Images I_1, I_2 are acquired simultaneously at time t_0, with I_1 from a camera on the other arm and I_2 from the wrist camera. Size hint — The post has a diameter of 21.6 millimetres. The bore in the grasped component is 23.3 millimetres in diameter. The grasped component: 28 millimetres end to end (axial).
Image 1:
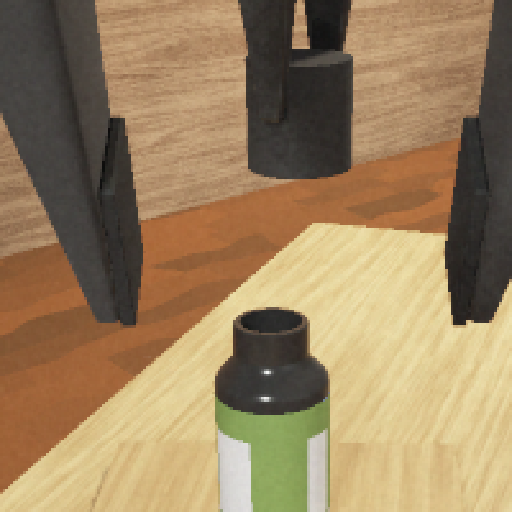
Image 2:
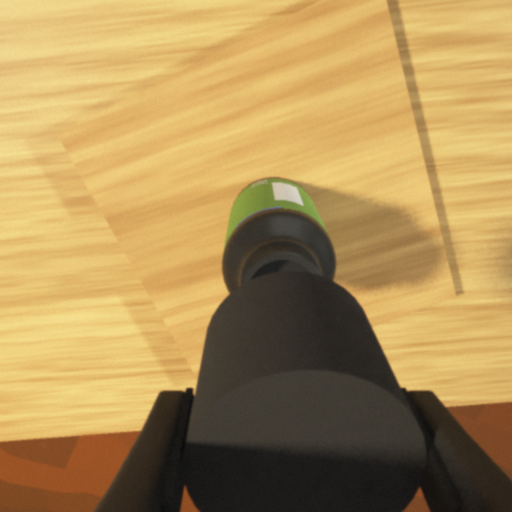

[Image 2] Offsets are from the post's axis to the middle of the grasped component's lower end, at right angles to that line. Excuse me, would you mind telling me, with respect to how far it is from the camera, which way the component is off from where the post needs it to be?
Too near the camera
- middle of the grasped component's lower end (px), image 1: (300, 166)
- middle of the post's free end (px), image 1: (270, 320)
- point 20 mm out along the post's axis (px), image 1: (269, 253)
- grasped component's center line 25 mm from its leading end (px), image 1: (299, 70)
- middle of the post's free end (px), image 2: (282, 292)
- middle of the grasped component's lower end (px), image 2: (288, 349)
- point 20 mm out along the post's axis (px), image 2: (286, 328)
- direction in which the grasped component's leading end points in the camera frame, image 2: [0.00, -0.49, 0.87]
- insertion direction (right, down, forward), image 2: [0.00, -0.49, 0.87]
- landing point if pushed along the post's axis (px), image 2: (276, 259)
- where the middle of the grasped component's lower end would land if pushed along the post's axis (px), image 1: (301, 323)
